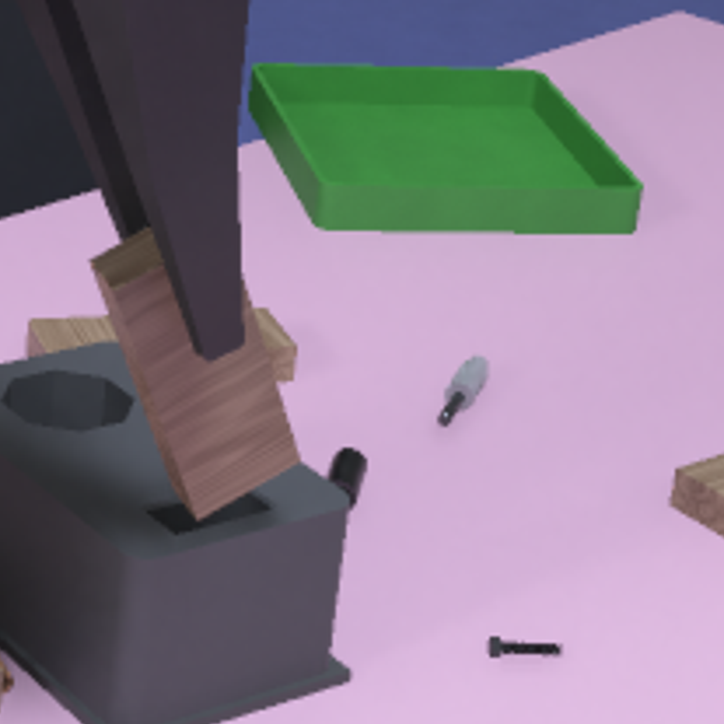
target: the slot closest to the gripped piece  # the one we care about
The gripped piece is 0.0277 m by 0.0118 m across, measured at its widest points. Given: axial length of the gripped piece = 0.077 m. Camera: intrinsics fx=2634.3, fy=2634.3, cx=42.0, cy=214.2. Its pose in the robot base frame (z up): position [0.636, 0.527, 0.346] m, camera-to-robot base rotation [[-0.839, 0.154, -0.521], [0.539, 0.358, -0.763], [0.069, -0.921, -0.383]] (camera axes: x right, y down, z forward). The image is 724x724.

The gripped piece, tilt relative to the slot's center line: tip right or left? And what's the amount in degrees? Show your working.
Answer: Tip at (237, 476)
30 mm back along its center line: (207, 389)
If it were straight, that would be at (250, 358)
The difference has a component of 38.9 px left
At about 4.5 px/mm, that's 38.9 / 4.5 = 8.6 mm
Its rear end leans asin(8.6 / 30) = 17° that way, so its tip points right
Answer: right, 17 degrees

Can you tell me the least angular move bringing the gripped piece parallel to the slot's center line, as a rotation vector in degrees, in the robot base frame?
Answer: [6, -27, 0]

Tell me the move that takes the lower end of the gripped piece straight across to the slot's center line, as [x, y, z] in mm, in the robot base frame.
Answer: [-1.4, -10.3, 0.0]

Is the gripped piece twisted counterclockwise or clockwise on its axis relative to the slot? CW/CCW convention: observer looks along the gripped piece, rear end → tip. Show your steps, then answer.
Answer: Across its tip, its midline runs from (187, 505) to (287, 447)
Matched to the slot, that would run from (191, 510) to (282, 442)
So it's rolled about 9° clockwise
Answer: clockwise

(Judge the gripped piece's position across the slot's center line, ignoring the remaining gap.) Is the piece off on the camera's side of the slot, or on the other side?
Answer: the camera's side

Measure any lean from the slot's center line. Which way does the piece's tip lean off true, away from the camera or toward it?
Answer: Away

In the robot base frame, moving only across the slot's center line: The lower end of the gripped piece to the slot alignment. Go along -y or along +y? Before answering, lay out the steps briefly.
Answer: Move right ≈ -5.5 mm, along [-0.77, 0.63, 0.00]
Move to the far side ≈ 8.9 mm, along [-0.63, -0.77, 0.00]
y: -5.5 × 0.63 + 8.9 × -0.77 = -10.3 mm
Answer: -y

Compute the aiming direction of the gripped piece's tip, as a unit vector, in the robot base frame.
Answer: [-0.46, -0.11, -0.88]

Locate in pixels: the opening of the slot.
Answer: (210, 507)

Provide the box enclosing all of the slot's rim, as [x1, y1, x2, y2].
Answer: [145, 483, 274, 532]

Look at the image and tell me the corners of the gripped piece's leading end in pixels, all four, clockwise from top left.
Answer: (176, 490), (275, 433), (299, 462), (198, 519)

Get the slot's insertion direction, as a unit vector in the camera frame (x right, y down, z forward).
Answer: [-0.07, 0.92, 0.38]

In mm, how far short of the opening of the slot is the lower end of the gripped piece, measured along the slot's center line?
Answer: 13.6 mm

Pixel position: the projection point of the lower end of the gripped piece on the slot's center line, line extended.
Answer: (215, 455)

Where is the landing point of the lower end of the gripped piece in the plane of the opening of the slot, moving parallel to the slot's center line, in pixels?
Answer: (231, 528)

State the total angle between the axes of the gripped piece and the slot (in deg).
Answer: 28 degrees
